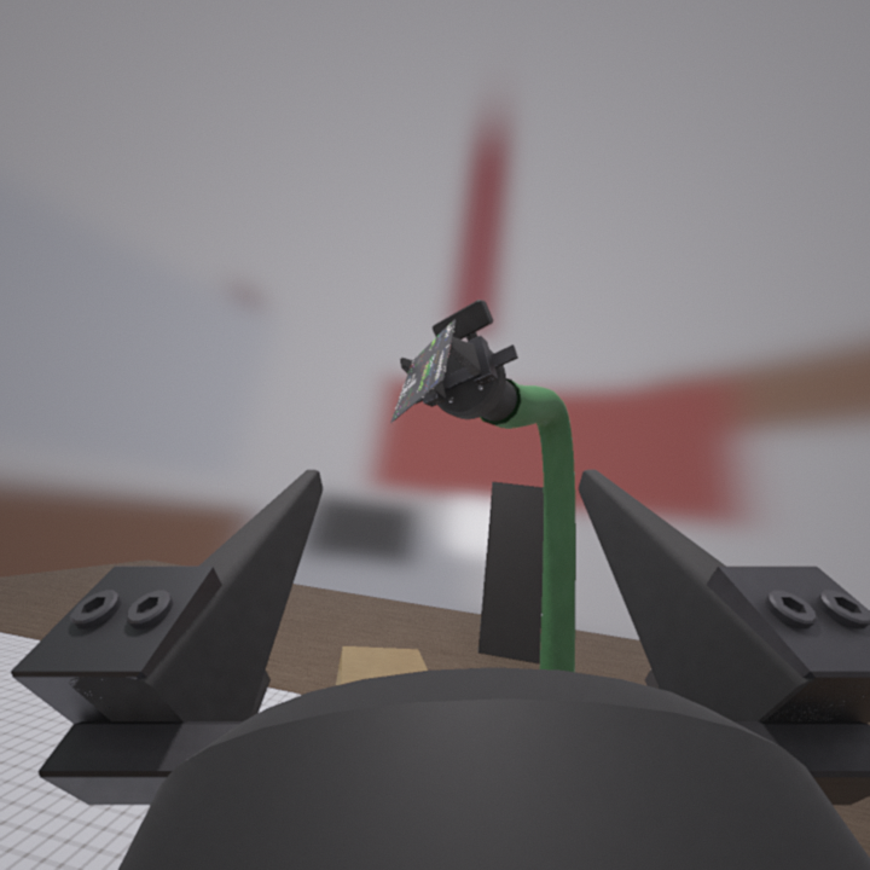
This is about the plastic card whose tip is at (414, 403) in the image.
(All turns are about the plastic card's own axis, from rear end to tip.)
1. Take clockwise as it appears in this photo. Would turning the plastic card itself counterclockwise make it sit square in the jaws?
no

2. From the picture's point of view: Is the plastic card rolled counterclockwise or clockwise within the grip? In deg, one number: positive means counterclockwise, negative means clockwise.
14

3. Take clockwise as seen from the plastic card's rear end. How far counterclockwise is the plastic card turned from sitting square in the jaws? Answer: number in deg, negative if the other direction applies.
-14

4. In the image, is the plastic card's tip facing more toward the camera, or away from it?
toward
